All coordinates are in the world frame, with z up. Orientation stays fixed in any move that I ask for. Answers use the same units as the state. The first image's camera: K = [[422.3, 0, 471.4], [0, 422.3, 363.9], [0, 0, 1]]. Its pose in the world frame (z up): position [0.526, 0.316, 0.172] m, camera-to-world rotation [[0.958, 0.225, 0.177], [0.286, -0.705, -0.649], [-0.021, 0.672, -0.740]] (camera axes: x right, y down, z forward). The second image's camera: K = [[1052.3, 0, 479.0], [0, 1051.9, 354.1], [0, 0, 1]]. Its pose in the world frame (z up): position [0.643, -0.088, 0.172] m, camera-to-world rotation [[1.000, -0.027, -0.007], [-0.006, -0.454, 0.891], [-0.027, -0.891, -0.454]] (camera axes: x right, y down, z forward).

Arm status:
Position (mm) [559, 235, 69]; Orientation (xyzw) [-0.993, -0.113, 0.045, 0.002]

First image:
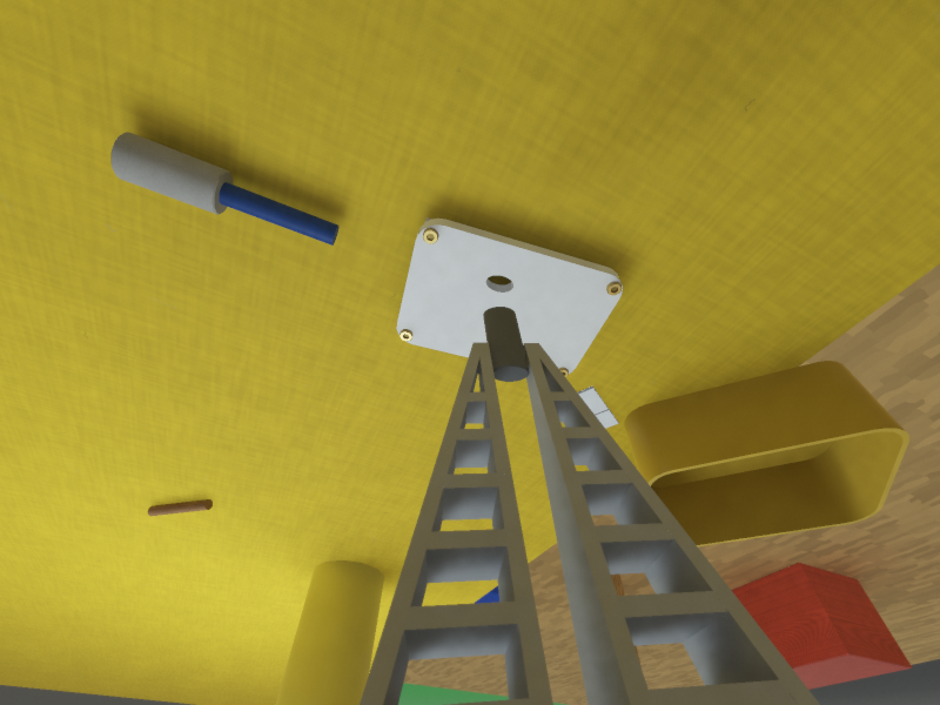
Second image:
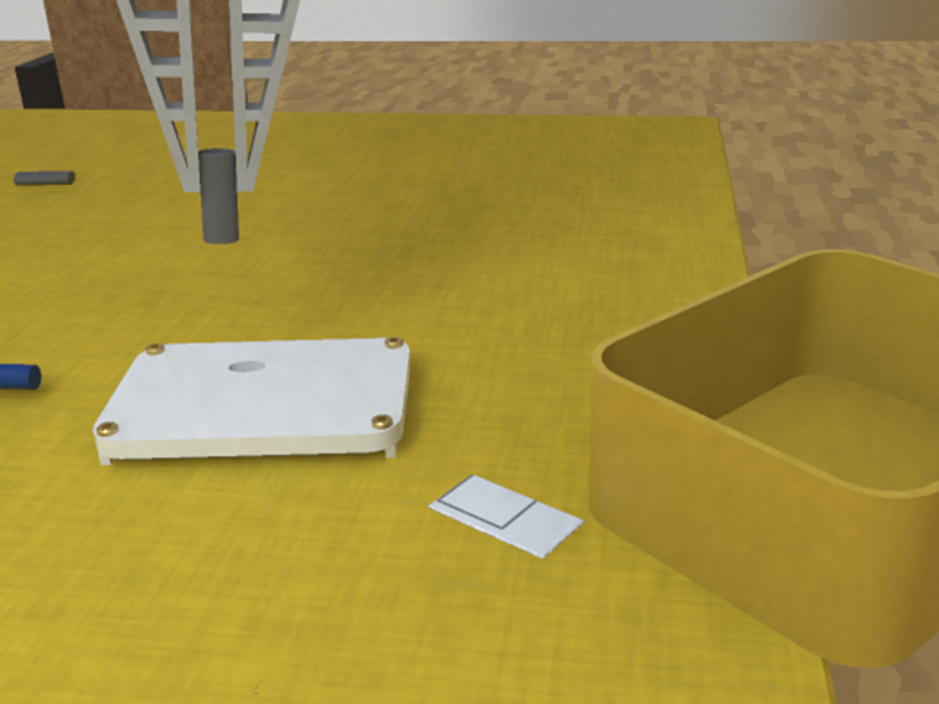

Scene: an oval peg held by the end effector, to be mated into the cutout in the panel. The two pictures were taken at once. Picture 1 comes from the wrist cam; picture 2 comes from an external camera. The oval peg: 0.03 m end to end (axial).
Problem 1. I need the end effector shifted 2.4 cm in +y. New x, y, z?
[559, 259, 69]
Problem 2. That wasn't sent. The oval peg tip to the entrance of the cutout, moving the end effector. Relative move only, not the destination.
[5, -12, -41]
